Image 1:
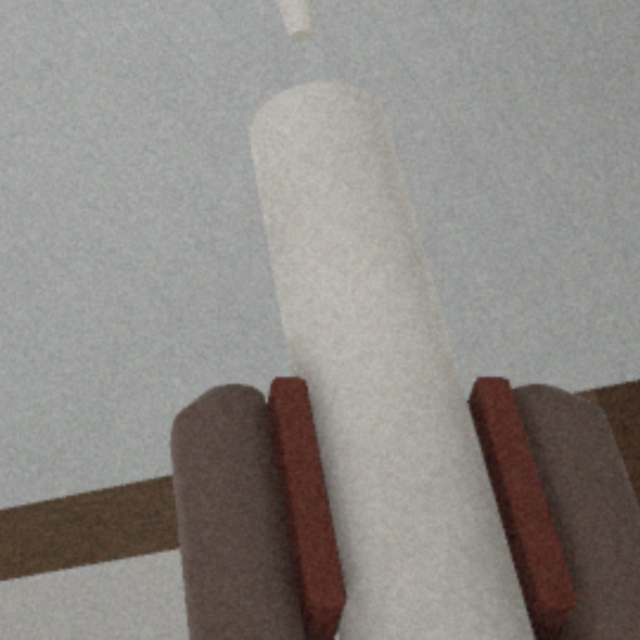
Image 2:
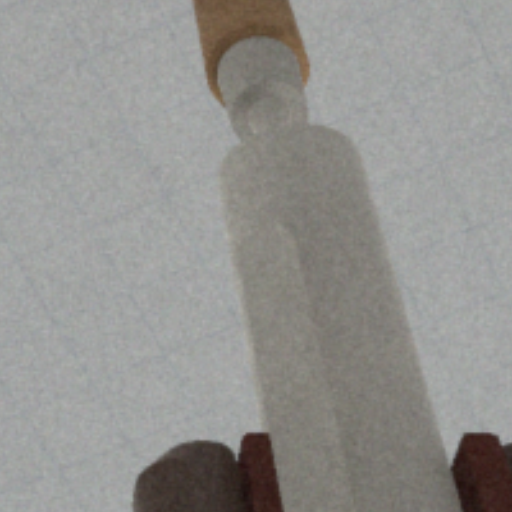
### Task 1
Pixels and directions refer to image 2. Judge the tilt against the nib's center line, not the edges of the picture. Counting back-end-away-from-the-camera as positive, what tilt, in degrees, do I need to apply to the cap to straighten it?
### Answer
-17.7 degrees
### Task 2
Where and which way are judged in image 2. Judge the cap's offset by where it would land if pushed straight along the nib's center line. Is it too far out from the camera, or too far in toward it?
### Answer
Too far in toward the camera, 2 mm.
